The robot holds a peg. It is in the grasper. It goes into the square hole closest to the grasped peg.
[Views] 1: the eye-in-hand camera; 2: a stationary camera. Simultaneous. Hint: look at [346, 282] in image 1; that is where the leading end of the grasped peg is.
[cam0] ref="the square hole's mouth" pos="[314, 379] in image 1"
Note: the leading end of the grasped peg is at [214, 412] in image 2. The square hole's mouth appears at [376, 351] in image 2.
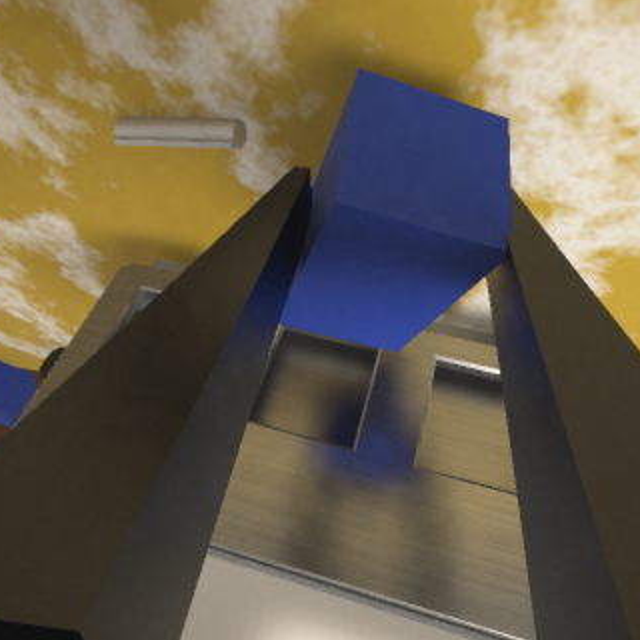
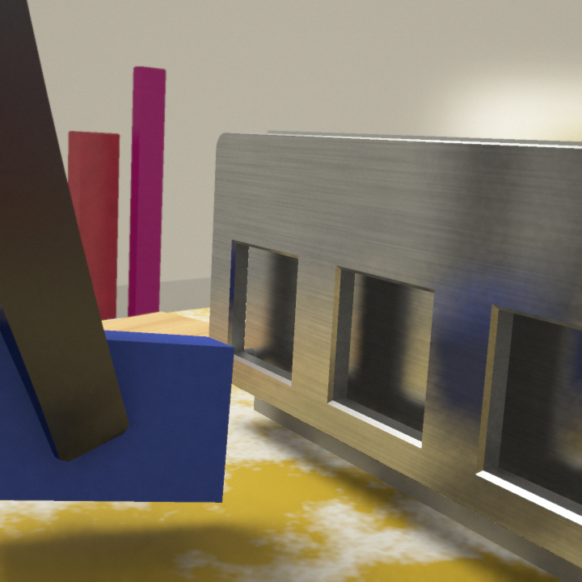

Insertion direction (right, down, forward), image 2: [0.83, -0.05, 0.55]
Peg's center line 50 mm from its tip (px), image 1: [418, 175]
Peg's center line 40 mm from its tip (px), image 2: [29, 405]

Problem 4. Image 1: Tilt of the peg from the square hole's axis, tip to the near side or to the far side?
Far side

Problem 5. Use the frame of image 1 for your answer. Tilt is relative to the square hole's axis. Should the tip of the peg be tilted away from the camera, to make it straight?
No

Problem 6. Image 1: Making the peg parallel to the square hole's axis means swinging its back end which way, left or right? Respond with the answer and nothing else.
Left

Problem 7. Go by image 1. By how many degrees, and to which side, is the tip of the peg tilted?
16° to the left
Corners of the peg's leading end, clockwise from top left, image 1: [300, 217], [406, 247], [397, 352], [276, 323]
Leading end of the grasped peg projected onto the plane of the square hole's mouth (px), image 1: [348, 350]
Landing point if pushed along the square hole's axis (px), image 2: [352, 392]

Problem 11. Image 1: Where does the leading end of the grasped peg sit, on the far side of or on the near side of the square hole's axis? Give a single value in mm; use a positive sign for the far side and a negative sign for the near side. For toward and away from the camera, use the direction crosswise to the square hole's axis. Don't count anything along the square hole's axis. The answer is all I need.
9

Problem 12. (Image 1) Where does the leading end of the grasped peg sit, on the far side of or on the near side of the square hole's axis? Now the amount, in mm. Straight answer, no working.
Far side, 9 mm
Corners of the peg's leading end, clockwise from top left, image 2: [207, 336], [234, 347], [222, 502], [196, 468]
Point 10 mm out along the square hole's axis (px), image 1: [312, 365]
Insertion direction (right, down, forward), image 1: [0.00, 0.62, 0.78]

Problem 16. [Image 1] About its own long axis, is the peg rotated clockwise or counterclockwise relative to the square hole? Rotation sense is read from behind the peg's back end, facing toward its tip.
Counterclockwise

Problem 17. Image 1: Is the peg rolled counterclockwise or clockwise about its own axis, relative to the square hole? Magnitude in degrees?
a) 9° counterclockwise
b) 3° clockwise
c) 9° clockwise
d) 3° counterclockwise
a

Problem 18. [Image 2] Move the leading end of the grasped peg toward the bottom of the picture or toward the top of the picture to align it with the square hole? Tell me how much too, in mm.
Up, 9 mm

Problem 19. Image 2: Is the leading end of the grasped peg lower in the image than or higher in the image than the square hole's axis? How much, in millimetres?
Lower, 9 mm
